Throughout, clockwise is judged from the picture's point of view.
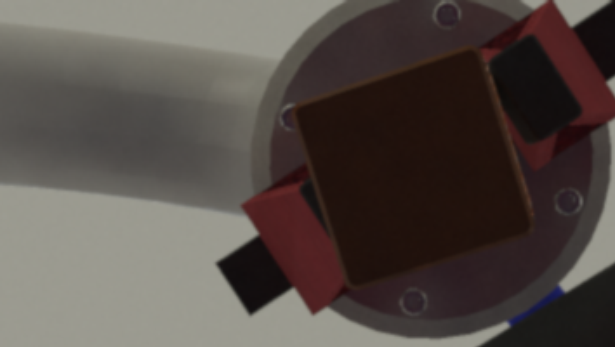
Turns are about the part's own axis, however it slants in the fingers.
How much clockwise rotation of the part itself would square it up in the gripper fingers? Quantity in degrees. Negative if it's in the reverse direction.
-15

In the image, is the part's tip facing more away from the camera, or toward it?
toward

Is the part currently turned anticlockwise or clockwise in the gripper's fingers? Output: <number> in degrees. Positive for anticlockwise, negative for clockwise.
-15
